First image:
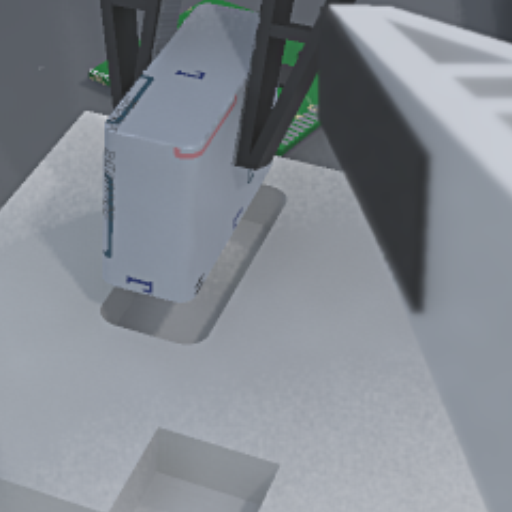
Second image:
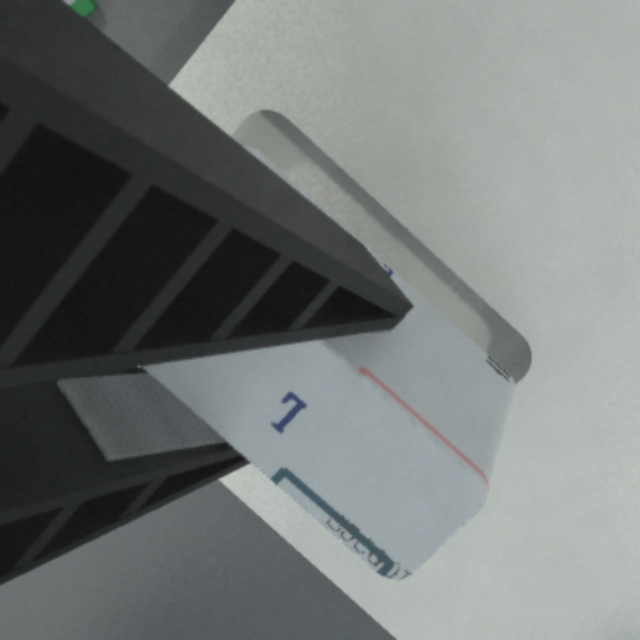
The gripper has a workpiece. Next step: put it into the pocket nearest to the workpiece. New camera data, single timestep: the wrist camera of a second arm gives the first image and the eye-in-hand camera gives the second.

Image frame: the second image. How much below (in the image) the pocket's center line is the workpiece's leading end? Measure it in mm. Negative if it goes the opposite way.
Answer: 2
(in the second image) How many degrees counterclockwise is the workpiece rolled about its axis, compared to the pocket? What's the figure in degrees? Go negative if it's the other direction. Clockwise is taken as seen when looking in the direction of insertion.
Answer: 1
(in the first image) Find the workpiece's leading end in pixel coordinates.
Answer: (191, 217)
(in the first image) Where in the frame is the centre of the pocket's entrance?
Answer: (198, 251)
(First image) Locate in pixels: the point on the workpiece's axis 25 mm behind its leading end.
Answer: (197, 92)
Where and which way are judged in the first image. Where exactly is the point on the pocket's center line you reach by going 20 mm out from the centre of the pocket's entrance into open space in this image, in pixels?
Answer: (203, 154)
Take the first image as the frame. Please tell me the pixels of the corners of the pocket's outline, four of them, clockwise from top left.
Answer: (197, 168), (293, 191), (200, 349), (92, 318)
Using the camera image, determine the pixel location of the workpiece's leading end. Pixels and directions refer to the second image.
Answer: (345, 306)
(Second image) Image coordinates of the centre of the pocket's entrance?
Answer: (358, 278)
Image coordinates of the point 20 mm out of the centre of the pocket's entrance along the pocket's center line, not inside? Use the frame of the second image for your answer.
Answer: (319, 327)
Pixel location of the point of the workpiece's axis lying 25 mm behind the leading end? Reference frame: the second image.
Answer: (288, 380)
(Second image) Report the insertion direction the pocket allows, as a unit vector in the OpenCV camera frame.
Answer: [0.20, -0.30, 0.93]
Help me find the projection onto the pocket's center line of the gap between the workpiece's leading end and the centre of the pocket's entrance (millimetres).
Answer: 7 mm
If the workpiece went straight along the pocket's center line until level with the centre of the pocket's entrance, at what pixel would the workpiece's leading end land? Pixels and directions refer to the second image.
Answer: (358, 289)
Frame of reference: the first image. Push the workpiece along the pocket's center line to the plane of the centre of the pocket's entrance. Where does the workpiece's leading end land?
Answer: (190, 252)
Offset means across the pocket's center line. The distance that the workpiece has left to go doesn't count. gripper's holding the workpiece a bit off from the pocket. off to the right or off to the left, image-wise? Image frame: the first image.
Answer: to the left
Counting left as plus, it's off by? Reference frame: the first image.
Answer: 1 mm
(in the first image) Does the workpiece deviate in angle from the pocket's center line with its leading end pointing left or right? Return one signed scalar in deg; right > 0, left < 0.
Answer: 0
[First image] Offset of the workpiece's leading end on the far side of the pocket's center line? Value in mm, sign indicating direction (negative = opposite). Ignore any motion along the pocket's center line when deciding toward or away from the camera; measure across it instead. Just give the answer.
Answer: -1
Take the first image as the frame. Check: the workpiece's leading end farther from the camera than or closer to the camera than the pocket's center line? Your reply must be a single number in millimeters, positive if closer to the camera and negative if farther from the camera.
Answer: 1
